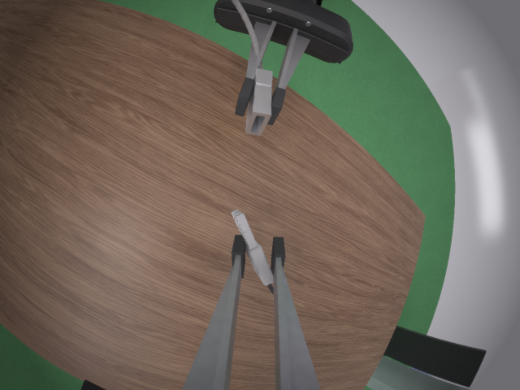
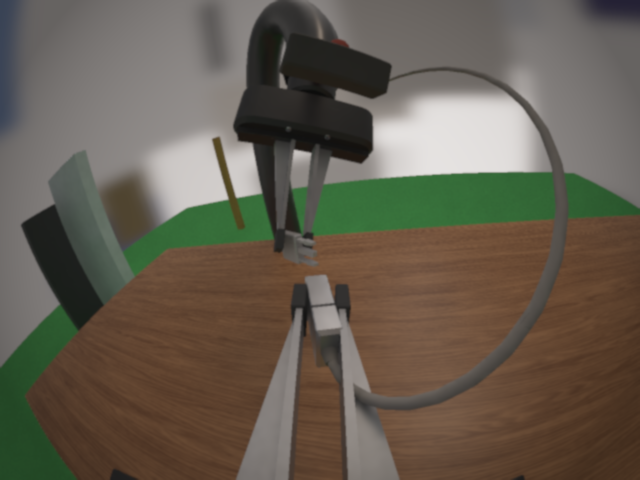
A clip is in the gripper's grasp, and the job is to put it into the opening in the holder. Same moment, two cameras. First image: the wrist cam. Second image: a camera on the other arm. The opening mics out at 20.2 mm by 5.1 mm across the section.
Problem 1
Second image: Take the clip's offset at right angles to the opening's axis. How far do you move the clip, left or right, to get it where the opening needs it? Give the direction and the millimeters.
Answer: 5.5 mm left

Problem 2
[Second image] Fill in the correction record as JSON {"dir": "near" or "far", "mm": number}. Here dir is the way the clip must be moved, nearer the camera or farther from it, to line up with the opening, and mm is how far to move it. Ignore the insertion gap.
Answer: {"dir": "near", "mm": 8.5}

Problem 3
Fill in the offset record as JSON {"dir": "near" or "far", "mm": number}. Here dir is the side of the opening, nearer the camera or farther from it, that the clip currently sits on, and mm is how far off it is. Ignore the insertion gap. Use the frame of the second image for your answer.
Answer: {"dir": "far", "mm": 8.5}

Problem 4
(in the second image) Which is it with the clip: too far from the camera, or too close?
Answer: Too far from the camera, 8.5 mm.

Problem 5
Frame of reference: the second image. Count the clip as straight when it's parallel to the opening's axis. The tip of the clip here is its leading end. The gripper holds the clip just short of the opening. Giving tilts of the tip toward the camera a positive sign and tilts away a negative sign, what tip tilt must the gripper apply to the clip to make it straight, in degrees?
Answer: -10°

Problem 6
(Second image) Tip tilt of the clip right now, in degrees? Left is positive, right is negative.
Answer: -31°
